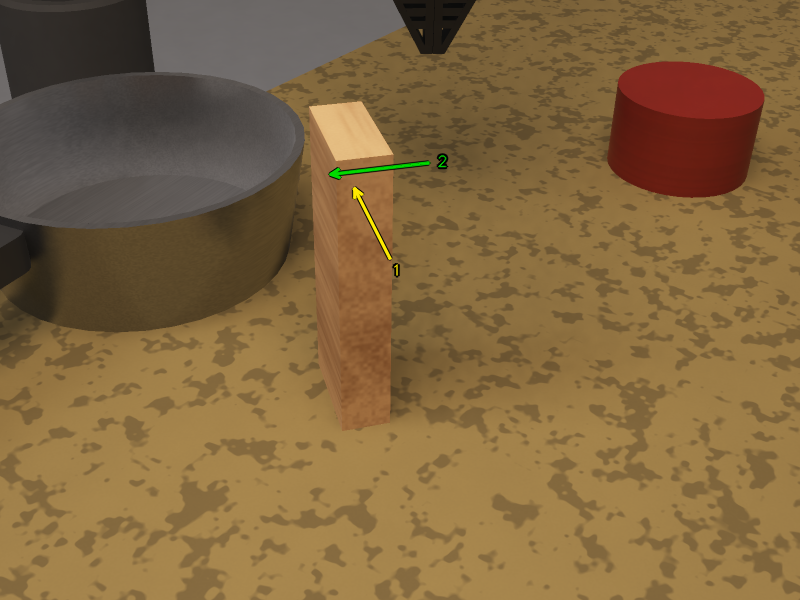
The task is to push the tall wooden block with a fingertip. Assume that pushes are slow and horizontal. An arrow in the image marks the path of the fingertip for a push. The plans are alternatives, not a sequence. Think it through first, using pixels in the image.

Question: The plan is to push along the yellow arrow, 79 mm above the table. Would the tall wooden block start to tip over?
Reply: Center of mass: (351, 272)
Path: (389, 258) to (354, 188)
The push is 79 mm up, and the edge of the base is 18 mm past the center of mass.
Tipping takes table friction over about 0.2, and most tables have more.
Answer: Yes

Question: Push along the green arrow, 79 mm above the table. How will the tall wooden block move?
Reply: Center of mass: (351, 272)
Path: (428, 163) to (331, 174)
The push is 79 mm up, and the edge of the base is 8 mm past the center of mass.
Tipping takes table friction over about 0.1, and most tables have more.
Answer: It starts to tip over.
